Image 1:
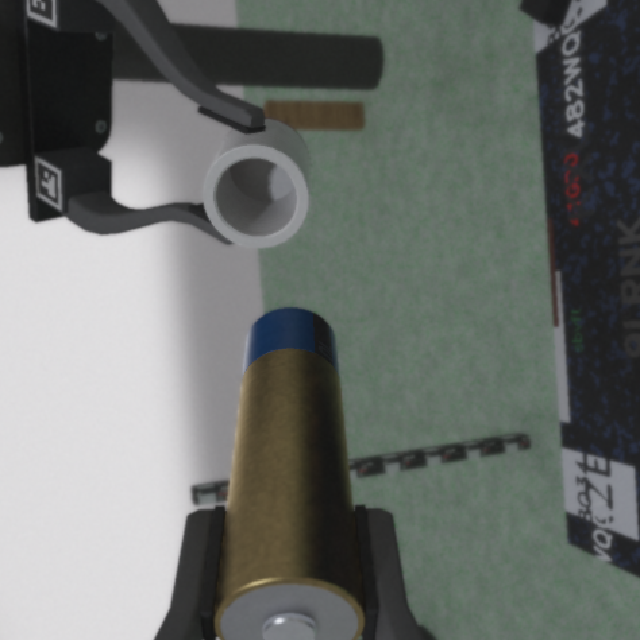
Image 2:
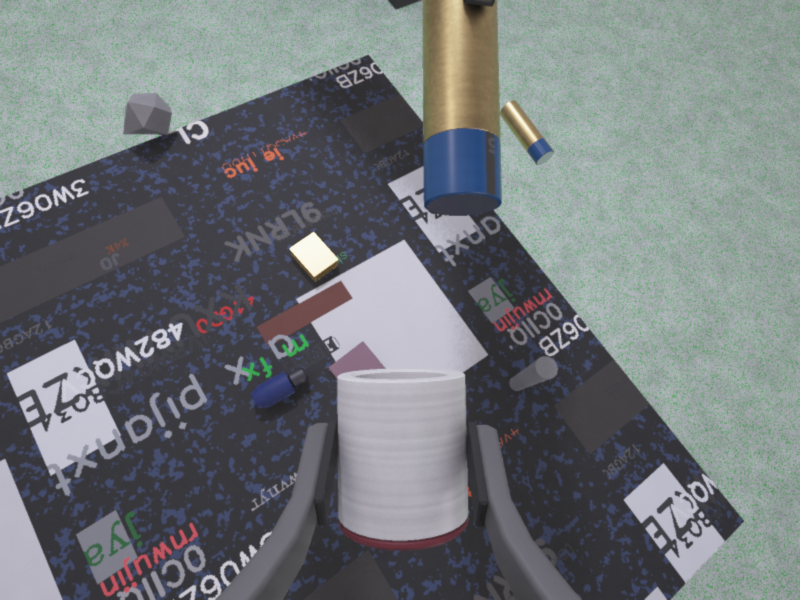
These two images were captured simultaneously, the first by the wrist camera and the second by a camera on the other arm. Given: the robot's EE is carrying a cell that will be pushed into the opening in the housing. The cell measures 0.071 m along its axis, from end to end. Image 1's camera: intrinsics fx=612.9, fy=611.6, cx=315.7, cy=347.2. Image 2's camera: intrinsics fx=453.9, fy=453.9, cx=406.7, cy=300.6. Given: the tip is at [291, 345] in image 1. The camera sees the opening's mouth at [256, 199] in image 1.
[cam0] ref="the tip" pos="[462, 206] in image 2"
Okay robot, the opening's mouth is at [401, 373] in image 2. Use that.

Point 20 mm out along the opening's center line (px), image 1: [249, 227]
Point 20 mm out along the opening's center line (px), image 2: [399, 288]
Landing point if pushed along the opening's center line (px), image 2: [466, 367]
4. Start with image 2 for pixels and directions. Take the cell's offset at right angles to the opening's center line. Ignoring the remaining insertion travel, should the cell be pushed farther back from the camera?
No.
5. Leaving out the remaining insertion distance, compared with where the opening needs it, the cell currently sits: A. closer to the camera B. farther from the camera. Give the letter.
B
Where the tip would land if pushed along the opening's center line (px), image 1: [296, 265]
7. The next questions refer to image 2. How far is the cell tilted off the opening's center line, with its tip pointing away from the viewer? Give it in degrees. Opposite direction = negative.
-2
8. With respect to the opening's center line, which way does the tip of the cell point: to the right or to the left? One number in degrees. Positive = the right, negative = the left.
-1
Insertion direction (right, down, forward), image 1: [0.00, -0.54, 0.84]
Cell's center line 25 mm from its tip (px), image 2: [461, 117]
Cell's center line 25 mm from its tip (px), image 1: [290, 414]
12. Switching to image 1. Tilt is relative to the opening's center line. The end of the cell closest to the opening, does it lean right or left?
It leans left.
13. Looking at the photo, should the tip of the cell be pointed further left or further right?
It should be pointed further right.
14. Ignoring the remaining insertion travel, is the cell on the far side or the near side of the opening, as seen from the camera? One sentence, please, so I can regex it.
It is on the far side.
